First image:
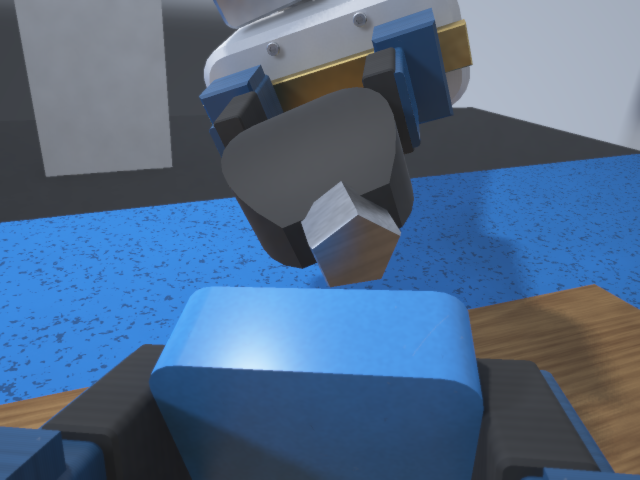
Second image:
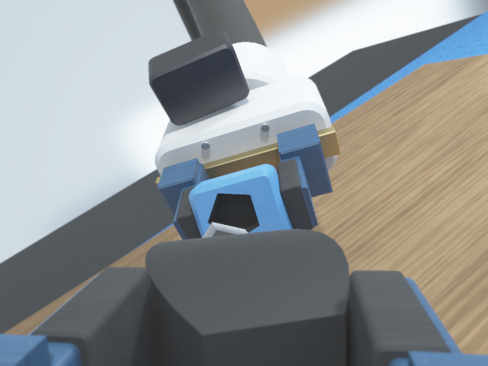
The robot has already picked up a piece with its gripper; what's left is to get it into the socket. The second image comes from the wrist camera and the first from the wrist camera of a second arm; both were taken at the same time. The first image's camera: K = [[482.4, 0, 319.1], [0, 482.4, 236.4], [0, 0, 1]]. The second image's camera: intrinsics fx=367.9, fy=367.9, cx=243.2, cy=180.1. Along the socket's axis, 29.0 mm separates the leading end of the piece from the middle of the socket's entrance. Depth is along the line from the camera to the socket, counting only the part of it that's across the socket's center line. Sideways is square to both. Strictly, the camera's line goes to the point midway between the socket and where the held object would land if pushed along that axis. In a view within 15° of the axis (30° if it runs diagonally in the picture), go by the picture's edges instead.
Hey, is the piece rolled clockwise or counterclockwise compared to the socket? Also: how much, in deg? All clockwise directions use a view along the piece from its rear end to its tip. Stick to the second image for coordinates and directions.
14° clockwise
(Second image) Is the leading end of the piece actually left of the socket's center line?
no
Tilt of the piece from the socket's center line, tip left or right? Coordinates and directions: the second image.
left
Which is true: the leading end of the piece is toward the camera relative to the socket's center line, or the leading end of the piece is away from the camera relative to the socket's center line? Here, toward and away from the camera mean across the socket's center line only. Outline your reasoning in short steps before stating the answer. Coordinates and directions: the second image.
The second image: tip at (222, 247), socket at (233, 215)
The first image: tip at (356, 254), socket at (343, 355)
Let g be the gap along the axis, d the offset away from the second image's camera, and s the offset to the right in the second image
s ≈ 1.9 mm
In the second image it looks 11.6 mm out along the axis: 0.34 g + 0.94 d - 0.02 s = 11.6
In the first image it looks 20.4 mm out along the axis: 0.77 g - 0.4 d - 0.51 s = 20.4
Solving: g = 28.8 mm, d = 2.0 mm
Final answer: away
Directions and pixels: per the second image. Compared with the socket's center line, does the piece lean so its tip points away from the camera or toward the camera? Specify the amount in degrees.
14° away
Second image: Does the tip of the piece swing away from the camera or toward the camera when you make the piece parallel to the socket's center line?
toward
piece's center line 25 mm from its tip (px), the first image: (329, 194)
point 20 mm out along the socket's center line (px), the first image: (352, 271)
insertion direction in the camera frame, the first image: [-0.13, 0.58, -0.80]
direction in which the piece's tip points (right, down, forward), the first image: [0.21, 0.56, -0.80]
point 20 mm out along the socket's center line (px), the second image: (224, 231)
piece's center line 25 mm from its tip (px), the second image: (234, 271)
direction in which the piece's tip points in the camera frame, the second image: [-0.19, -0.09, 0.98]
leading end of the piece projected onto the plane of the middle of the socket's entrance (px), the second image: (235, 221)
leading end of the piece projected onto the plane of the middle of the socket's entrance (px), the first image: (344, 366)
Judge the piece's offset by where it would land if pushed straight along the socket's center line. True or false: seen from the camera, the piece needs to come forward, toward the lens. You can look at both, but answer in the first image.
True
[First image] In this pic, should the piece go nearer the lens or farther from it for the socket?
Nearer
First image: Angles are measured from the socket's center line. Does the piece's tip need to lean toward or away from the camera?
It needs to lean away from the camera.
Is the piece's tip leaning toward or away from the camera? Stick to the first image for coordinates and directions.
It's leaning toward the camera.
